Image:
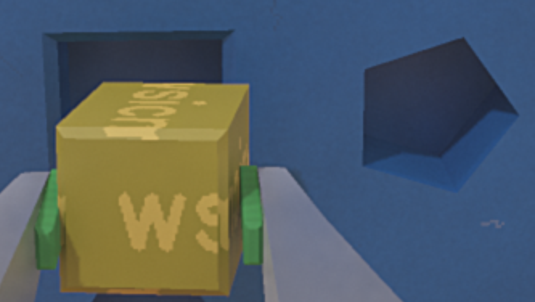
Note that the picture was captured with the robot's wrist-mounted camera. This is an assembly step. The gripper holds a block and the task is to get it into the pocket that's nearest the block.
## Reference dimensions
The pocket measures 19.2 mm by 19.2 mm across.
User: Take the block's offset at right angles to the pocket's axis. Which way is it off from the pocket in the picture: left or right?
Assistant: Right

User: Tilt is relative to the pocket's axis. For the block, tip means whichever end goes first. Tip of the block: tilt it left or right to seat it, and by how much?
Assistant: Left by 8°

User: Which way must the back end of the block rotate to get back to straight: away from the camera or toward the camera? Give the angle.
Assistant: Away from the camera, 7°
